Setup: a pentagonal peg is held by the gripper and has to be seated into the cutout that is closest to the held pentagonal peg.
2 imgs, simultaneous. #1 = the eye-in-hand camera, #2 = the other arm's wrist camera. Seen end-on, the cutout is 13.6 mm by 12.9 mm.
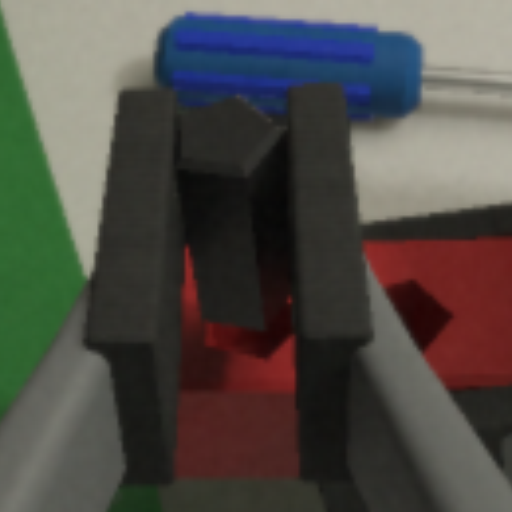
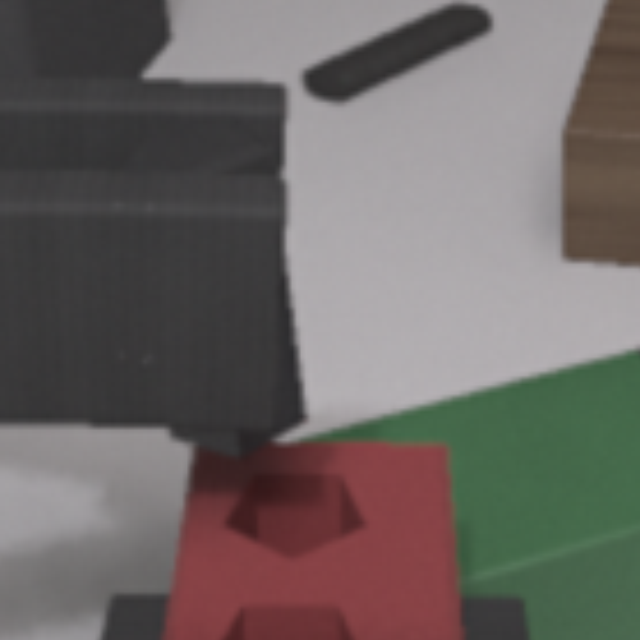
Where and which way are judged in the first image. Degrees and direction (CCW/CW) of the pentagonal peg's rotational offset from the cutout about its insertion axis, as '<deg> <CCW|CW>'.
5 CCW

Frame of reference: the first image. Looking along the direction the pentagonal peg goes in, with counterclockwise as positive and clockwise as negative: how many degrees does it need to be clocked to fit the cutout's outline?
-5°

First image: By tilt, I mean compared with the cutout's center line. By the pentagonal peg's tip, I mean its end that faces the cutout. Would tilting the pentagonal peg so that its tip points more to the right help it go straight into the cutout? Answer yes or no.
no

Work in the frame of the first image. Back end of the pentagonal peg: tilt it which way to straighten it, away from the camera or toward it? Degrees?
Away from the camera, 5°

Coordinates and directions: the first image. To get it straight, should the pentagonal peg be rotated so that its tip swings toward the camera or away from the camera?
Toward the camera

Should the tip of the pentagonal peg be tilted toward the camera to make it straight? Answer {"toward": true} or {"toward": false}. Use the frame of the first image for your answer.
{"toward": true}

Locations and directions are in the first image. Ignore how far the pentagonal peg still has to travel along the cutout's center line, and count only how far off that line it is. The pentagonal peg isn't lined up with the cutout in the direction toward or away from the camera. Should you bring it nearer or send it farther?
Farther

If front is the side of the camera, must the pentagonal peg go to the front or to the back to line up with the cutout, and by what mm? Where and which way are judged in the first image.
To the back, 5 mm.

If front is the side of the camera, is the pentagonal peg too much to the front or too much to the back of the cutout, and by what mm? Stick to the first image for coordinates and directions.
Too much to the front, 5 mm.
